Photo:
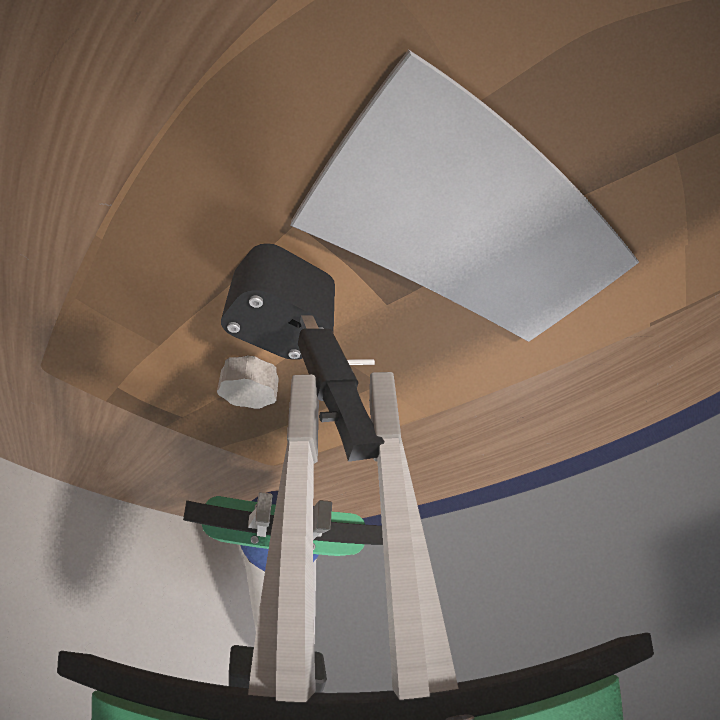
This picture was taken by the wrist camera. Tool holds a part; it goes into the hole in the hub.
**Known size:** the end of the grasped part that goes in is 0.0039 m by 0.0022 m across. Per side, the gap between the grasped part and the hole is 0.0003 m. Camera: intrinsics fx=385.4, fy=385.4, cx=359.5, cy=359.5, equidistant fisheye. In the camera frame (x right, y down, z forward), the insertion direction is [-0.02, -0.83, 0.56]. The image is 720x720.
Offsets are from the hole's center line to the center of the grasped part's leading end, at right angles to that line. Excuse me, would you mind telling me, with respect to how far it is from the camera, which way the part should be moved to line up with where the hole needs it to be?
Farther from the camera
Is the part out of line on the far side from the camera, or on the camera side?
On the camera side, 6.0 mm.
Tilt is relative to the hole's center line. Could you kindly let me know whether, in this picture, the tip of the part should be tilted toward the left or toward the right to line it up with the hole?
The tip should be tilted toward the right.
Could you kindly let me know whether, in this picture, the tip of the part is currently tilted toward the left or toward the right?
The tip is tilted toward the left.
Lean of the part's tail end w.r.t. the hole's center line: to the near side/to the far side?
near side
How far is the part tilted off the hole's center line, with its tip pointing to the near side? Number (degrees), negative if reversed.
-18.6
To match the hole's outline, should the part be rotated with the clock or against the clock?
with
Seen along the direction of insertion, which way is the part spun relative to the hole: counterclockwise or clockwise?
It's spun counterclockwise.
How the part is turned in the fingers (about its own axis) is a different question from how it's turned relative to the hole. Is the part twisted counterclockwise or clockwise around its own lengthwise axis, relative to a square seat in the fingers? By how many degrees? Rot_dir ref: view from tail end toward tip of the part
Hard to tell from this view: probably between 24.0 deg clockwise and 8.0 deg counterclockwise. I'd look again from closer, or from another side.
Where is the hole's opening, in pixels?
(295, 323)
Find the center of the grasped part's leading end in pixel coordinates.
(306, 318)
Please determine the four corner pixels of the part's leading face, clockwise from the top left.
(300, 315), (312, 315), (311, 321), (299, 321)
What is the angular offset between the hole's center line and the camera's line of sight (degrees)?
50.9
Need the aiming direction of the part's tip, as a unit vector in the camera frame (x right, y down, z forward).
[-0.34, -0.61, 0.72]
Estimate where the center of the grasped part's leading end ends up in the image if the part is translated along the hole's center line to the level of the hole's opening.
(306, 313)
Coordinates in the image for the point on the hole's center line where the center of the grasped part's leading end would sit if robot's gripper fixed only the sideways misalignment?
(295, 328)
